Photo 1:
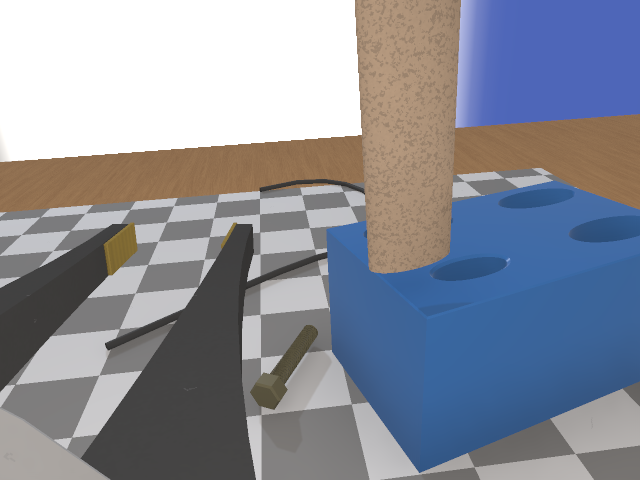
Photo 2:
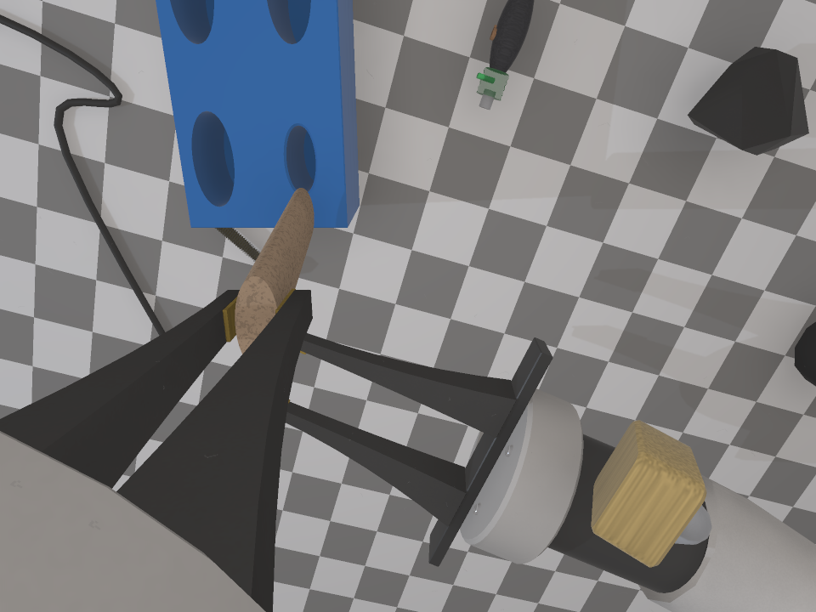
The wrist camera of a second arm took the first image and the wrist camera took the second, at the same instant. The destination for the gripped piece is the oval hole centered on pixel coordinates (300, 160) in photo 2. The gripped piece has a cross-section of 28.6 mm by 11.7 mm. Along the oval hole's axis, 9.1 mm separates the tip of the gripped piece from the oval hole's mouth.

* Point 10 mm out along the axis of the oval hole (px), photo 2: [296, 162]
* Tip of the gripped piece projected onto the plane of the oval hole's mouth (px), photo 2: [305, 215]
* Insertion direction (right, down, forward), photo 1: [0.05, 0.91, 0.42]
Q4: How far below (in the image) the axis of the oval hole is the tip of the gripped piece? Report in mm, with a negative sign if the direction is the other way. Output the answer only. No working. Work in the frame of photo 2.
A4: 25.2
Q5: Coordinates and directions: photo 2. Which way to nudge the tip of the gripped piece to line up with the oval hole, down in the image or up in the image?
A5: Up
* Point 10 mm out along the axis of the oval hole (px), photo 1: [472, 240]
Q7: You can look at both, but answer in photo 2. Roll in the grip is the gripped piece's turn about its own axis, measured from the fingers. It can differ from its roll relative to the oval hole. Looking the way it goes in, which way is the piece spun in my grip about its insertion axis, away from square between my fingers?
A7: Clockwise
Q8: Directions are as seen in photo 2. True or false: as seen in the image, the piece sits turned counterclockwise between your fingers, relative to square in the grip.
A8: False
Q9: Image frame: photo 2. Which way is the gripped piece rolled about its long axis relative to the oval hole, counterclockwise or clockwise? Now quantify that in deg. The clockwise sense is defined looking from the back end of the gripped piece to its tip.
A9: 5° clockwise
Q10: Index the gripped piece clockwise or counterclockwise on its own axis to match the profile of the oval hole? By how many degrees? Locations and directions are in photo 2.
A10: 5° counterclockwise
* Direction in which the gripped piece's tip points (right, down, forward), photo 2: [-0.08, -0.43, 0.90]
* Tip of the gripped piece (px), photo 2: [301, 218]
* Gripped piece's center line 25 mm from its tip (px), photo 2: [294, 235]
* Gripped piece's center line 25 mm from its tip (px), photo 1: [409, 189]
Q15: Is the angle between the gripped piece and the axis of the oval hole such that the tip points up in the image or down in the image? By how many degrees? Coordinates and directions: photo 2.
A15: 5° up
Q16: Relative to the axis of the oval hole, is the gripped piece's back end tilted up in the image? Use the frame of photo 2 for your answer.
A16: No
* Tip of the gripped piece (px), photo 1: [409, 259]
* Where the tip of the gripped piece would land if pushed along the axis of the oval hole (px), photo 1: [409, 283]
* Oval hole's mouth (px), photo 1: [470, 266]
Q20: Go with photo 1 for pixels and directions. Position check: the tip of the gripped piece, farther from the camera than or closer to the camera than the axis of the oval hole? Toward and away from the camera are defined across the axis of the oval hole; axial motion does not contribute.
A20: Closer
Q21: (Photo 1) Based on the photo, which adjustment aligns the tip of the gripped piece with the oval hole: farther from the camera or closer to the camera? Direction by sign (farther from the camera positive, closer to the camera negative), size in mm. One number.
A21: 15.1
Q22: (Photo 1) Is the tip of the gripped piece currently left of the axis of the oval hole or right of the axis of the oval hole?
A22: Left
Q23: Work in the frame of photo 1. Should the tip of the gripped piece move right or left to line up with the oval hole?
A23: Right
